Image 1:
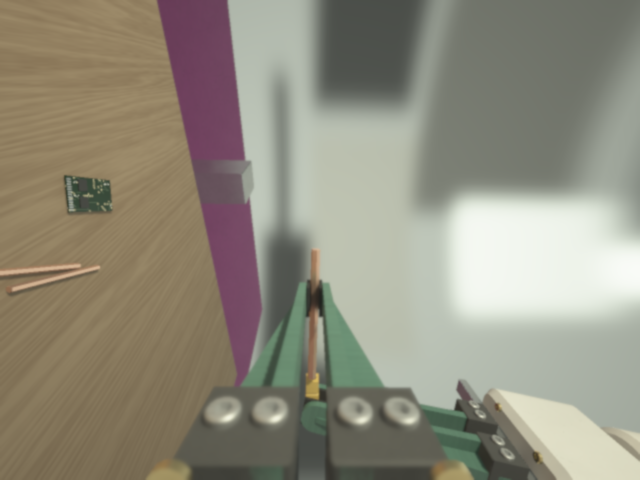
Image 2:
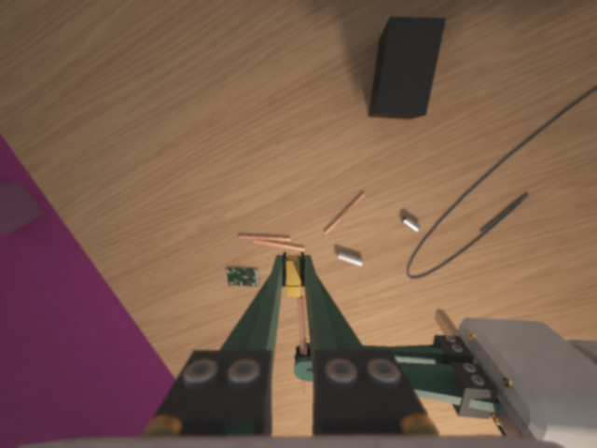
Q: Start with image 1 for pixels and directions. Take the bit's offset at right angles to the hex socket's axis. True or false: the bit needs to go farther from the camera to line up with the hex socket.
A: True
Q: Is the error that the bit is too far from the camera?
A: No
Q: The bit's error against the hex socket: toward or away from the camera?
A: Toward
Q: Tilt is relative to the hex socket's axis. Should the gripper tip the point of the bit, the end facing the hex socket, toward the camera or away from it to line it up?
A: Toward the camera
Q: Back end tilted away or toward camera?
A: toward
